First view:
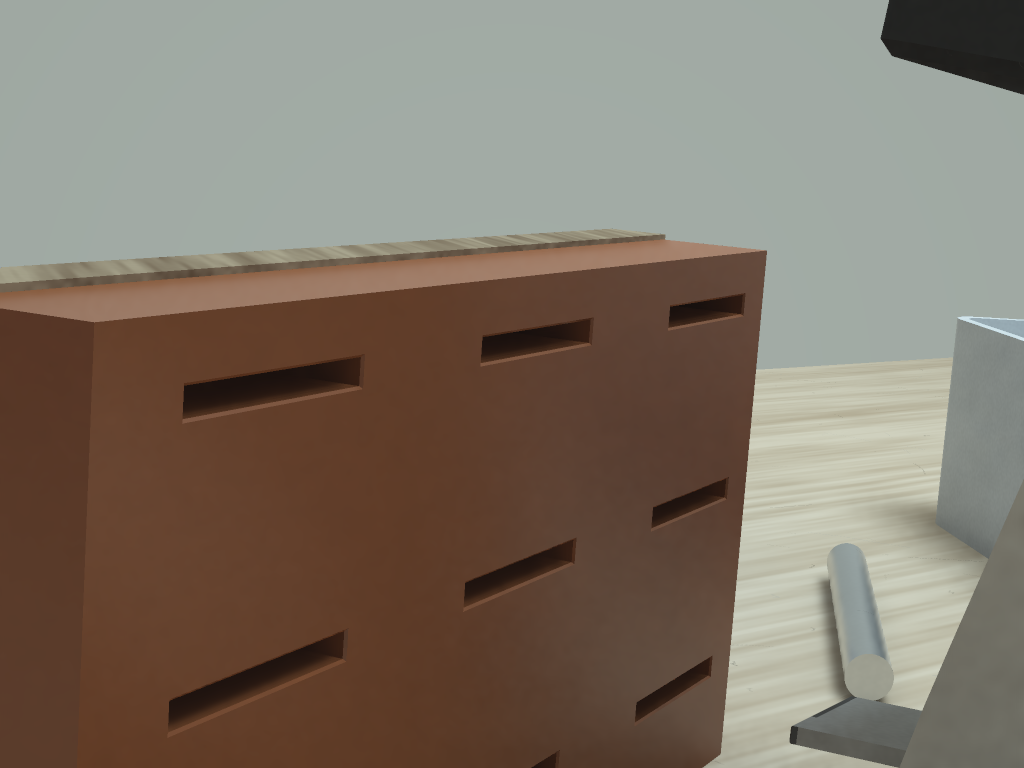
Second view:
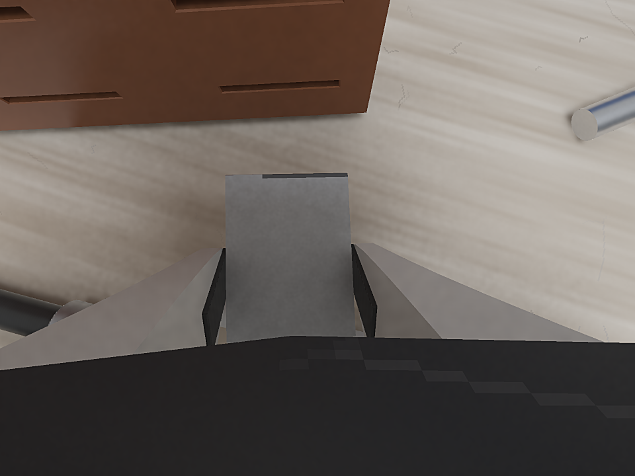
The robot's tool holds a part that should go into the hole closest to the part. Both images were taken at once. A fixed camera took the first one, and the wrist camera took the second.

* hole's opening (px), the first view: (675, 689)
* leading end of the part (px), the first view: (820, 718)
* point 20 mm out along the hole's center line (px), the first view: (828, 723)
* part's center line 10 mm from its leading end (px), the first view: (901, 735)
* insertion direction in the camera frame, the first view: [-0.89, -0.13, 0.45]
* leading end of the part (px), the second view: (287, 175)
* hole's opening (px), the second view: (279, 86)
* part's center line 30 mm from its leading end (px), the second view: (291, 328)
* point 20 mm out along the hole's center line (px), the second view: (281, 181)
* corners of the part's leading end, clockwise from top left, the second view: (225, 174), (347, 172), (346, 175), (226, 177)
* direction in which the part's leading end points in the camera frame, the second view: [-0.04, -0.99, 0.12]
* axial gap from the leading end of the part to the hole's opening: 18.7 mm
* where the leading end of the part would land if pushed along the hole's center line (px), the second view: (284, 86)
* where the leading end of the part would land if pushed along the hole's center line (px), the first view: (678, 687)

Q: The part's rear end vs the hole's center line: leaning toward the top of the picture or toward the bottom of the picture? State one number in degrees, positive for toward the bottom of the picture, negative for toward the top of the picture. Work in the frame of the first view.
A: 0

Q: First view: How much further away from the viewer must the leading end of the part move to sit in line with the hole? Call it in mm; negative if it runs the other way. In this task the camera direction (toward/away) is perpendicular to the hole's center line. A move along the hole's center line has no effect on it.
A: -1.0

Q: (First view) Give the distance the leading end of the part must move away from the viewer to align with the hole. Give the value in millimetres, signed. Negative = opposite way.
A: -1.0

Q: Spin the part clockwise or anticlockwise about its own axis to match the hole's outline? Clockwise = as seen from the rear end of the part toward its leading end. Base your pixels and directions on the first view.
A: anticlockwise

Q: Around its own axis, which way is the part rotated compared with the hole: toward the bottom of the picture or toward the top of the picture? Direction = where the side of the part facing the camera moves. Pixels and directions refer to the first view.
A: up

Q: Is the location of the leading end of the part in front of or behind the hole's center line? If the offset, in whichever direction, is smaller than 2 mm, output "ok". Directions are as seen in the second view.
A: ok

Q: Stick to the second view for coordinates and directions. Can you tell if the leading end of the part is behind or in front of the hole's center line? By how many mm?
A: in front, 0.1 mm
